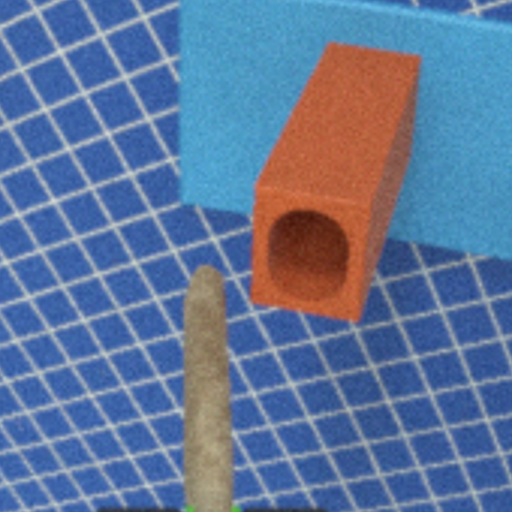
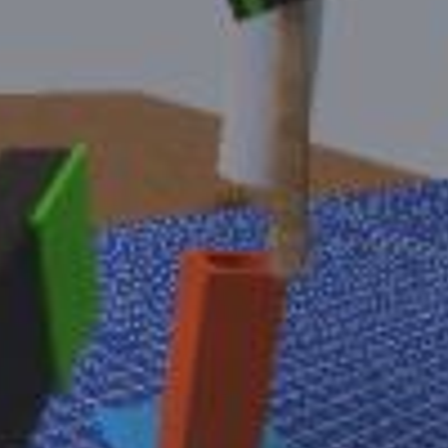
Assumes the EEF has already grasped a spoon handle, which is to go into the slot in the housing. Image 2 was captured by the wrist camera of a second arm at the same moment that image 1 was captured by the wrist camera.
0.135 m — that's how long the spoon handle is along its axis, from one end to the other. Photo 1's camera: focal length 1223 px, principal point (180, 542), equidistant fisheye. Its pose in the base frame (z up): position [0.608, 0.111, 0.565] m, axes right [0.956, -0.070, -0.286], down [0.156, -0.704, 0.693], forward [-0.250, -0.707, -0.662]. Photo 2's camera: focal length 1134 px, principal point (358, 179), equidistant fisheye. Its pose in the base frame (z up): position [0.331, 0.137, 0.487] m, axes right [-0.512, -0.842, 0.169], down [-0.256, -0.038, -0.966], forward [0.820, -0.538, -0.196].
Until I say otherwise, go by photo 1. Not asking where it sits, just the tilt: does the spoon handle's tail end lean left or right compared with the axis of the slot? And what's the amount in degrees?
Right, 15.3°
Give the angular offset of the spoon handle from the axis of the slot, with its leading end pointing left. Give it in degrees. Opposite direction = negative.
15.3
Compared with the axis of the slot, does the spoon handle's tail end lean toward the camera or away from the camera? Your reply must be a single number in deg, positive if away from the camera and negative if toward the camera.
-6.7
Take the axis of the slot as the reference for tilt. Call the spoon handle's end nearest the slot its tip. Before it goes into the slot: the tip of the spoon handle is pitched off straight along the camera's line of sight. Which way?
Away from the lens
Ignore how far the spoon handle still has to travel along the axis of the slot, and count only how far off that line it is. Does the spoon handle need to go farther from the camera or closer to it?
Closer to the camera, by 12 mm.
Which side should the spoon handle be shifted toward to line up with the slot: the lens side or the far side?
the lens side
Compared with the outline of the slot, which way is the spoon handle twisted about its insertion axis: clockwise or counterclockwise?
It's twisted clockwise.
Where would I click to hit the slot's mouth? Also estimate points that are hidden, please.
(307, 256)
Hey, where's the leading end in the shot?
(203, 279)
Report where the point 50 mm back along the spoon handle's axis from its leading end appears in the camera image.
(209, 488)
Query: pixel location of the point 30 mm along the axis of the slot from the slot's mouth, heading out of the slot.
(261, 370)
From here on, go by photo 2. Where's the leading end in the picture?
(288, 280)
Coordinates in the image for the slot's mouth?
(235, 260)
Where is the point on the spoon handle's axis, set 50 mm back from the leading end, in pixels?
(291, 73)
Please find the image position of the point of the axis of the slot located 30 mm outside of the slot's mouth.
(253, 144)
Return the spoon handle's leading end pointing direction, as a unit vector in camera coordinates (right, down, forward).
[-0.01, 1.00, -0.05]
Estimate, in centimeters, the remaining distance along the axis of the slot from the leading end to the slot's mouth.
0.1 cm
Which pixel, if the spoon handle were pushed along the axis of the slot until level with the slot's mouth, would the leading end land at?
(287, 283)
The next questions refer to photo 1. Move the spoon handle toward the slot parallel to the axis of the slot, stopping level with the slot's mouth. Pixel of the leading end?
(204, 276)
